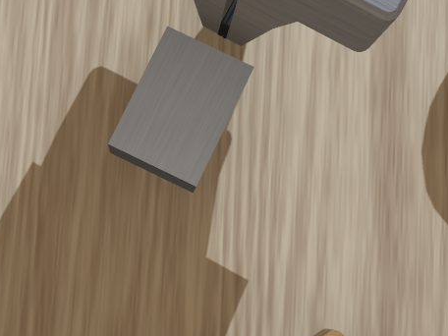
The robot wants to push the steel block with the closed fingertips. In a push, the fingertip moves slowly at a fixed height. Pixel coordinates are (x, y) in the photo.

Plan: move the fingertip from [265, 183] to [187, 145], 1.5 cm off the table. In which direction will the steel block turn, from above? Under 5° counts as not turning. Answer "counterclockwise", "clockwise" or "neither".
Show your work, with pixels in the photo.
In the photo, it goes mostly left.
The center of mass is at [180, 110].
The push's line passes below the center of mass.
Pushing left, below the center of mass, turns it clockwise.
Answer: clockwise
